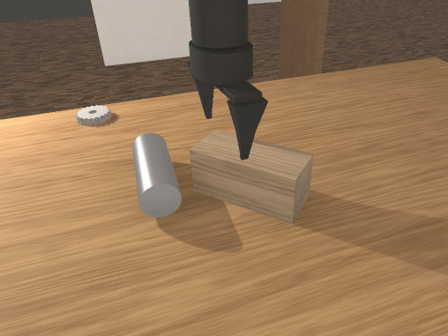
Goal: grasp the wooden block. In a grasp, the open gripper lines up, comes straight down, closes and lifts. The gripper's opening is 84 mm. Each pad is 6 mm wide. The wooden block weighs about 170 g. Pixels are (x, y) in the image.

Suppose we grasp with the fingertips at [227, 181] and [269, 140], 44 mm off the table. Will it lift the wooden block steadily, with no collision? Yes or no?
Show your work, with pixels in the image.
Way in: clear.
The fingers overlap it by 7 mm from their tips.
Width at the pads: 48 mm
Once gripped, the pads press on it head-on.
Weight: about 170 g
Center of mass: [250, 173], 2 mm horizontally from the middle of where it's gripped
The pads can hold that.
Answer: Yes
